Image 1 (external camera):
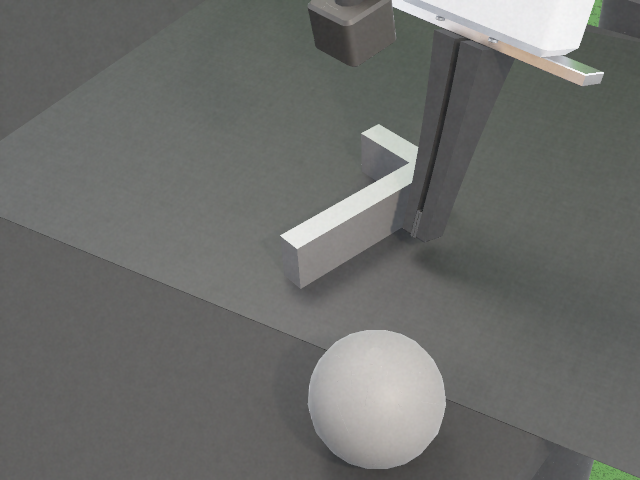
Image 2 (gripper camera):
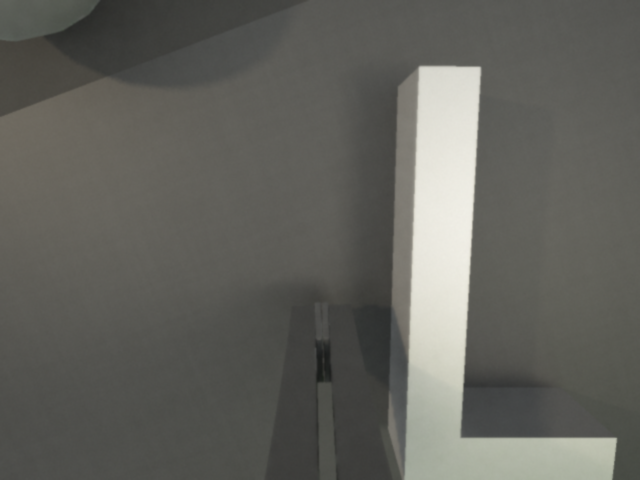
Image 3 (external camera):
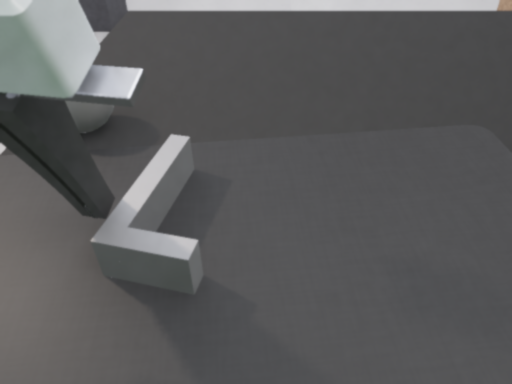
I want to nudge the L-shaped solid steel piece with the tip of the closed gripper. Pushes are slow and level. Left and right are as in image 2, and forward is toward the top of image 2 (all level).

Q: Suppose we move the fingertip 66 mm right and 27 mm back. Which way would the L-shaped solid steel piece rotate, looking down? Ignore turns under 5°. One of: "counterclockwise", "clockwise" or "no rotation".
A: counterclockwise

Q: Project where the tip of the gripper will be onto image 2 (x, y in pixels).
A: (534, 405)

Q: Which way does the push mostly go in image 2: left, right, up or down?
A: right
